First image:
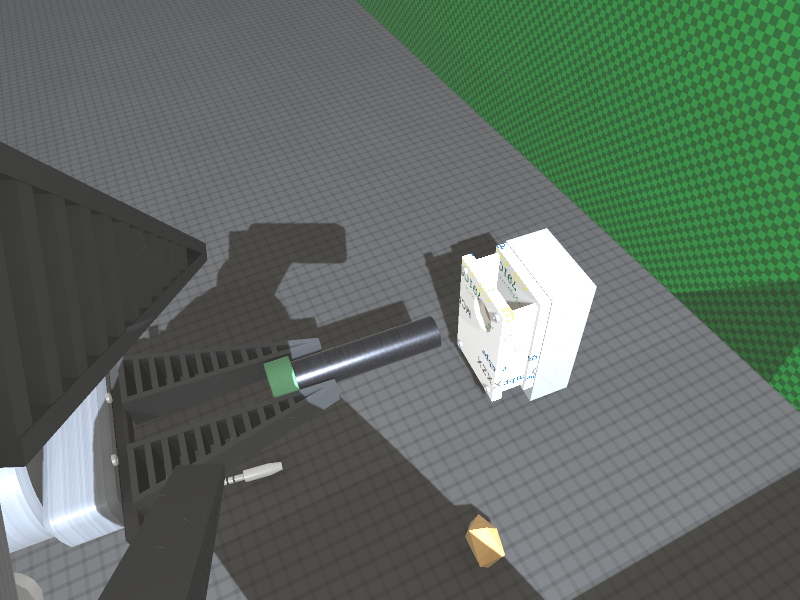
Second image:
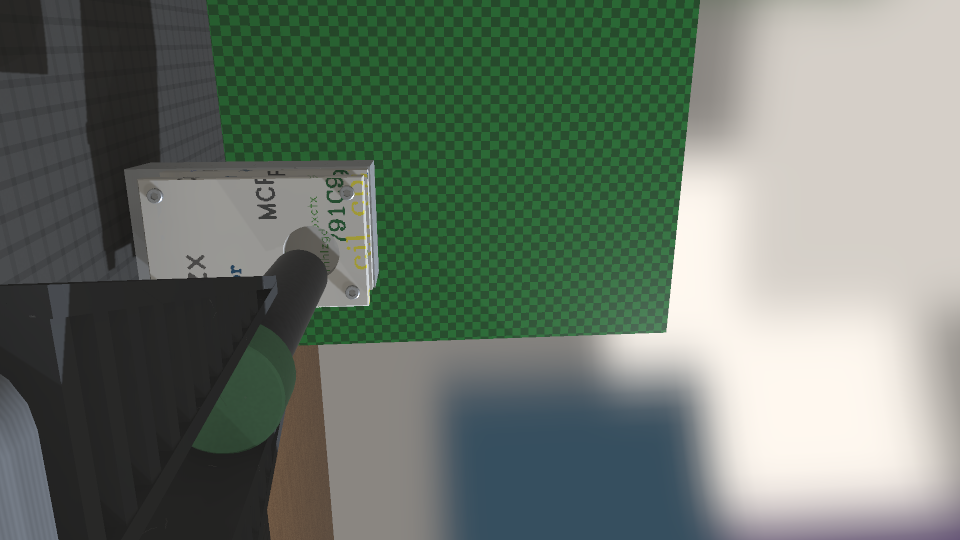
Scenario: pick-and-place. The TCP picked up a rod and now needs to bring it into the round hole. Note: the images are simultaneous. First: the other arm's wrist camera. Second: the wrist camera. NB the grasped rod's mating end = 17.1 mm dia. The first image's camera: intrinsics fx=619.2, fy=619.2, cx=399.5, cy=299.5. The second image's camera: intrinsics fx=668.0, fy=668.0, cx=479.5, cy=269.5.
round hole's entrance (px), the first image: (482, 314)
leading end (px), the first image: (434, 331)
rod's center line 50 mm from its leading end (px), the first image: (342, 362)
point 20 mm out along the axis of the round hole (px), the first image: (447, 326)
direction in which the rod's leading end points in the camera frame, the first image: [0.93, -0.30, 0.23]
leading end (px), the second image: (299, 276)
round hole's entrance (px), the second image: (311, 253)
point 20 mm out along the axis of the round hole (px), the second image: (301, 267)
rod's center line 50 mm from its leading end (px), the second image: (264, 331)
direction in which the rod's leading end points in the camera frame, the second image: [-0.09, -0.25, 0.96]
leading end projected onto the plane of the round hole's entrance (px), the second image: (313, 255)
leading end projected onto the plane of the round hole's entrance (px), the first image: (483, 315)

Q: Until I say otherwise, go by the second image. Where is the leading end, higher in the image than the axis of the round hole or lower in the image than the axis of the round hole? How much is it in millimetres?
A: lower, 0.8 mm

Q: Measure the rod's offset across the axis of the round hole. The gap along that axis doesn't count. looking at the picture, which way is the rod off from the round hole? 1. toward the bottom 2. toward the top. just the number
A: 1
